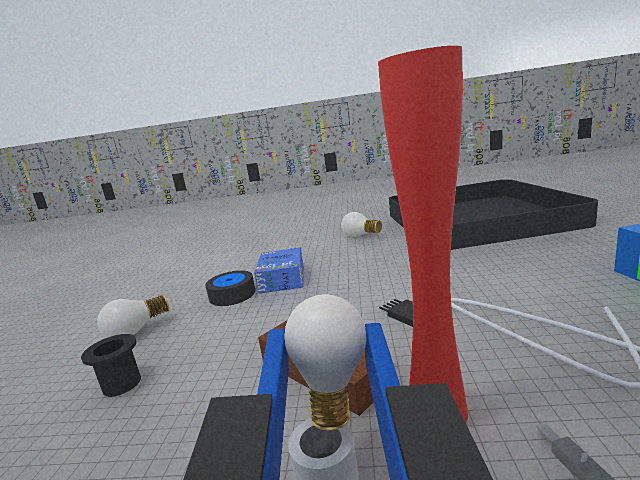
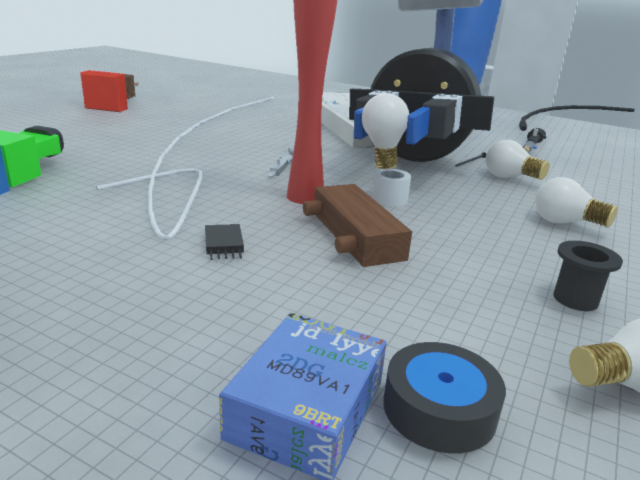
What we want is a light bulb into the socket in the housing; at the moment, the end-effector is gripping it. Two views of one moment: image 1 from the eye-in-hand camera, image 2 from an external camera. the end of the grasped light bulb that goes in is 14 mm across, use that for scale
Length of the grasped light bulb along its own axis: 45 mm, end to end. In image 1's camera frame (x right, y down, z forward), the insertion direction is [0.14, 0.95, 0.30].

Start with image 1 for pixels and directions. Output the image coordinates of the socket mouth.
(320, 440)
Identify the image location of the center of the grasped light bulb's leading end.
(330, 419)
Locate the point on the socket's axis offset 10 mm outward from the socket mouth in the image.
(316, 417)
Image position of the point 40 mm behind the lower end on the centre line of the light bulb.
(323, 309)
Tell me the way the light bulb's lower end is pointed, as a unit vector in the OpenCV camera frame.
[0.06, 0.99, 0.13]
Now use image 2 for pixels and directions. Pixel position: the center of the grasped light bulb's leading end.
(386, 164)
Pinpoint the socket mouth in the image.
(392, 174)
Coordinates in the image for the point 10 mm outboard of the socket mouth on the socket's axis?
(394, 159)
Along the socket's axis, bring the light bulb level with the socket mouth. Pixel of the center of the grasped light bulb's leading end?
(385, 174)
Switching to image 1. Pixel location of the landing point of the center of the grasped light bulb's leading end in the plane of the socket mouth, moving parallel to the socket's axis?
(332, 433)
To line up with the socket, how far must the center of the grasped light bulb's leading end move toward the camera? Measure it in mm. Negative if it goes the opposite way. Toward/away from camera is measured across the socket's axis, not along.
+2
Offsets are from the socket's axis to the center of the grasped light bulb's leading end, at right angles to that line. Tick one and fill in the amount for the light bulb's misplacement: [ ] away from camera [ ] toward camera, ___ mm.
Away from camera, 2 mm
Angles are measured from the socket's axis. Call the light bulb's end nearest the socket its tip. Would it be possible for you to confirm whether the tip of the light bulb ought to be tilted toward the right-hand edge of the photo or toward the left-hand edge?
It ought to be tilted toward the right-hand edge.
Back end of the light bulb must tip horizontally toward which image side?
Left
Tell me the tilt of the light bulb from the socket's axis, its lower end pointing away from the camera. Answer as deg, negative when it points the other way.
-9
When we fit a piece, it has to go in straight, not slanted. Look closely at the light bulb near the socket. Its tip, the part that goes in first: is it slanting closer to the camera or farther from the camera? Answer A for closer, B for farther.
A
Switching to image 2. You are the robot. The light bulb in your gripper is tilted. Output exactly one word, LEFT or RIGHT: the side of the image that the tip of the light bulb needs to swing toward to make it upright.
LEFT
